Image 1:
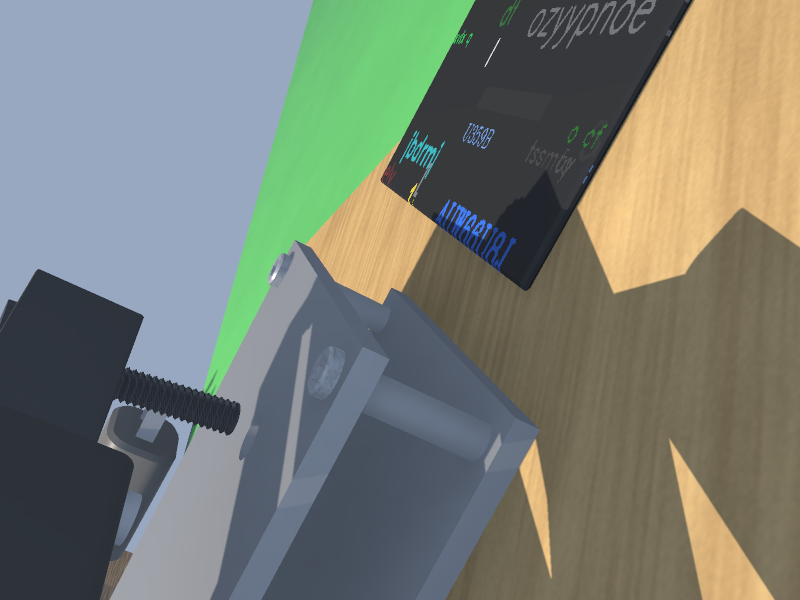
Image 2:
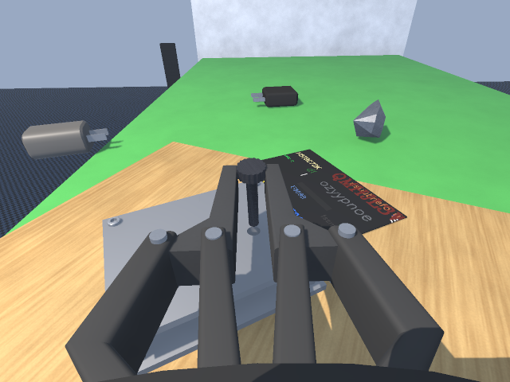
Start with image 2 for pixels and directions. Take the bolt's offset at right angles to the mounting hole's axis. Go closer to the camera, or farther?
Closer.
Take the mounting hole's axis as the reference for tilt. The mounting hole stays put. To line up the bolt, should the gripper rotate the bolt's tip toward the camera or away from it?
Rotate the tip 7.0° toward the camera.
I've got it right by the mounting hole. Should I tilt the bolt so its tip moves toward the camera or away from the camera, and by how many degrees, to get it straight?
Tip toward the camera, 7.0°
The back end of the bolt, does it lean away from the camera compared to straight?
No
